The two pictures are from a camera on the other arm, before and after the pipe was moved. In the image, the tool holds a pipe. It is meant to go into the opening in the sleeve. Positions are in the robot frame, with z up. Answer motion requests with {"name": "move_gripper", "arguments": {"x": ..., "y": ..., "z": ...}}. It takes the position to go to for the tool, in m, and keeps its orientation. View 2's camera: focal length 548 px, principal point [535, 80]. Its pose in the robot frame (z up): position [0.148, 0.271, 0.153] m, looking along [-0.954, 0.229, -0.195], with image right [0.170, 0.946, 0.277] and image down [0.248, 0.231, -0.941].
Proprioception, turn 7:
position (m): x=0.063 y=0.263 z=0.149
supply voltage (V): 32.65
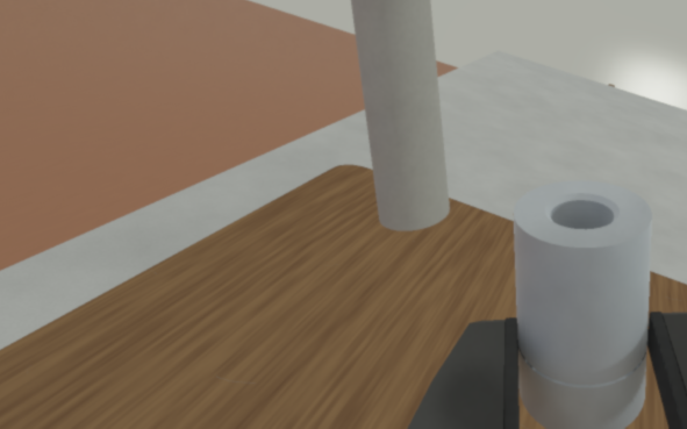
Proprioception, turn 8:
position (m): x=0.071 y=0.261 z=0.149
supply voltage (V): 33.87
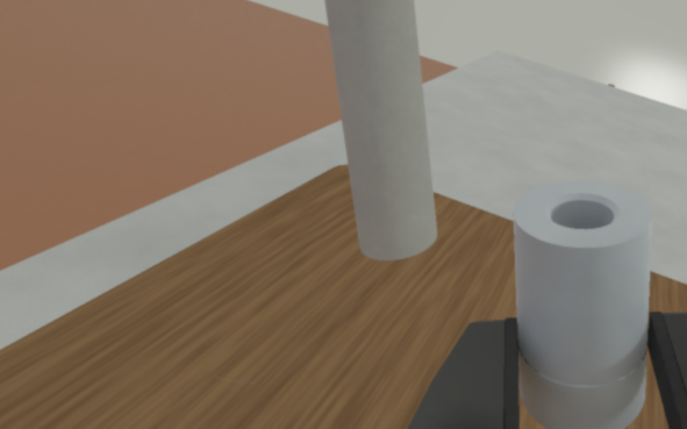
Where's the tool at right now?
x=0.071 y=0.261 z=0.149

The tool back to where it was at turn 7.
{"name": "move_gripper", "arguments": {"x": 0.063, "y": 0.263, "z": 0.149}}
